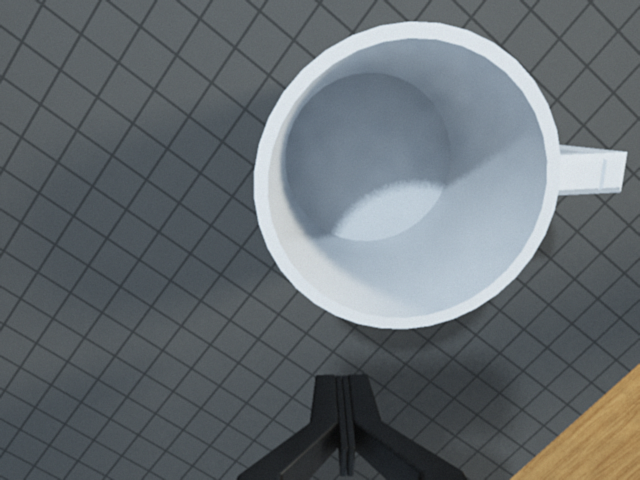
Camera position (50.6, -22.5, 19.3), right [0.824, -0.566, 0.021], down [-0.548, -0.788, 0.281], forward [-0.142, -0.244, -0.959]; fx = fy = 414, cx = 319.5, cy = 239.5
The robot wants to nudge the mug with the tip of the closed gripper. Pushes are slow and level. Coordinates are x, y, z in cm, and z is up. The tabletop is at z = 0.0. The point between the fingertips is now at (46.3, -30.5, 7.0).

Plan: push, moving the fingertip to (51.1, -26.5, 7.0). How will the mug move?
It slides along with almost no turn.

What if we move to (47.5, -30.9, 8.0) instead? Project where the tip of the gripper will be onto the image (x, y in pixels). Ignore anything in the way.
(382, 399)

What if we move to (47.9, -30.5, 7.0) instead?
(380, 365)

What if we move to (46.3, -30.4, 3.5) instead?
(334, 335)

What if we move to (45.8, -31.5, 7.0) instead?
(344, 414)
